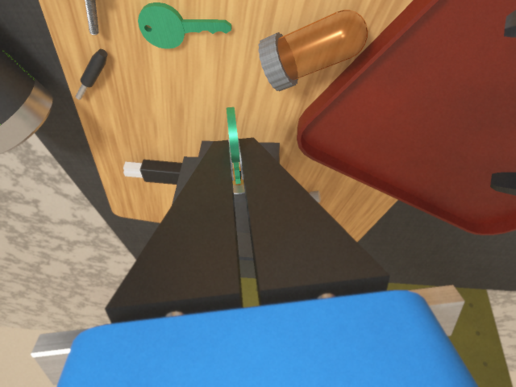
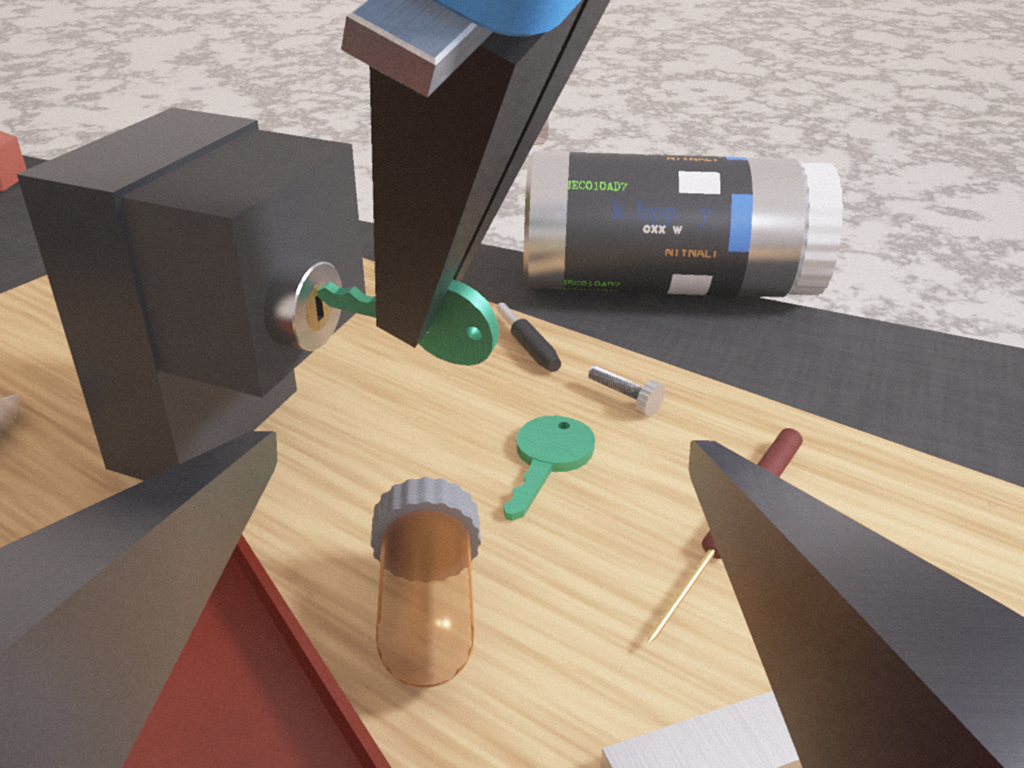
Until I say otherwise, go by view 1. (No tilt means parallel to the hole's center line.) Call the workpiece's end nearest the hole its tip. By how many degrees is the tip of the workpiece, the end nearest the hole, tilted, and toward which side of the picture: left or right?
2° to the left
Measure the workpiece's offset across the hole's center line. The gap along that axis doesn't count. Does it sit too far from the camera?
No.
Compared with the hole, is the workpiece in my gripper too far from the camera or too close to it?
It's too close to the camera.
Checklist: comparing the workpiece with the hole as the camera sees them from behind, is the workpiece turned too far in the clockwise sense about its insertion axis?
No
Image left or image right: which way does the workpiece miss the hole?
Image left
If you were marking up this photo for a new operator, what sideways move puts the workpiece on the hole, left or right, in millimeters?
Right, 1 mm
